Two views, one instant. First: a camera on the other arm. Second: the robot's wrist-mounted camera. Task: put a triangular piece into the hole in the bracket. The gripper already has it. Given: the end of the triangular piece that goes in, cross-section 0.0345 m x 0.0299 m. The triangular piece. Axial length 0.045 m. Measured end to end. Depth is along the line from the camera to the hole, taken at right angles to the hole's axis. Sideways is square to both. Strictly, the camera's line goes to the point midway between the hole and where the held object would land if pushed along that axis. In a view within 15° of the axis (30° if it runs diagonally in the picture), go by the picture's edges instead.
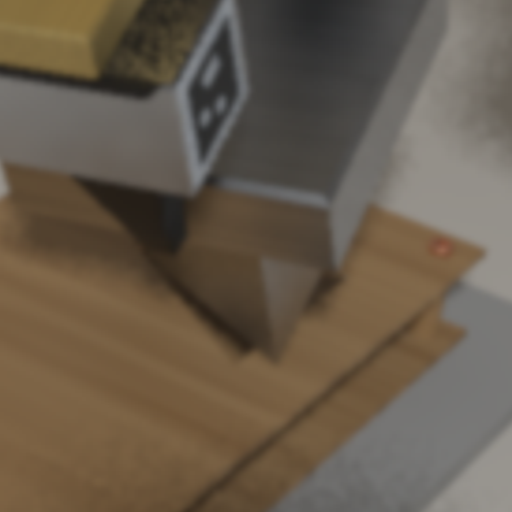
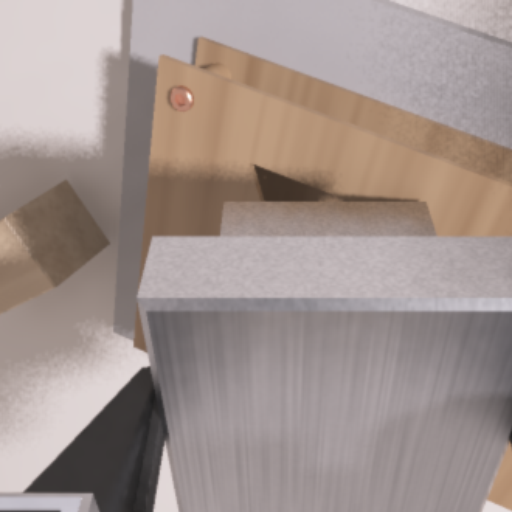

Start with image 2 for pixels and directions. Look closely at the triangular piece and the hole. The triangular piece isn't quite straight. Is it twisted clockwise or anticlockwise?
anticlockwise

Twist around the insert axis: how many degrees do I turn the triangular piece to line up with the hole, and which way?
12°, clockwise

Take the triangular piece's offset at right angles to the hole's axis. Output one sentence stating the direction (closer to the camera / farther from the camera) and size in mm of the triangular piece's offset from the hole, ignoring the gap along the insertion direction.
The triangular piece is 2.5 mm closer to the camera.

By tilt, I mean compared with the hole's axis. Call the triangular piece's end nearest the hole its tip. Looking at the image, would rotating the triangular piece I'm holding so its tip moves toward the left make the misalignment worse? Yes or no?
Yes

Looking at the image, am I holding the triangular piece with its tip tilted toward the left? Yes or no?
Yes

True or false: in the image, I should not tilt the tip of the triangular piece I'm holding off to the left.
True
